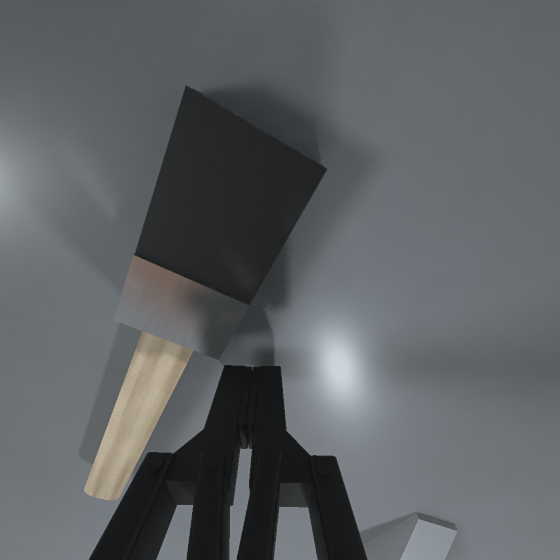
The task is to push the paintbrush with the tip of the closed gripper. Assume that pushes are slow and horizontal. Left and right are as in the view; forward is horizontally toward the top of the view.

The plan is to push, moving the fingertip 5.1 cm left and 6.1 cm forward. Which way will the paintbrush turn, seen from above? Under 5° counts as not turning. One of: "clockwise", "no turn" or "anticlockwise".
anticlockwise

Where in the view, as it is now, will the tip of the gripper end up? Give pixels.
(69, 228)

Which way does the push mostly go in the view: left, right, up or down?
left
